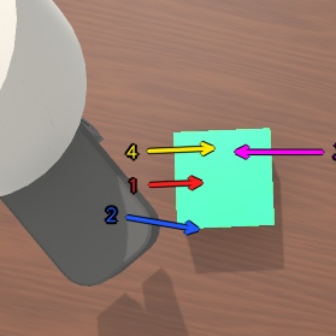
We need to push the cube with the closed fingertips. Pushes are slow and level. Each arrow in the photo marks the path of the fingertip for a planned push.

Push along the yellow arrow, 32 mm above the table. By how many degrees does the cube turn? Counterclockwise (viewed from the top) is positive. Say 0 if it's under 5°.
-31
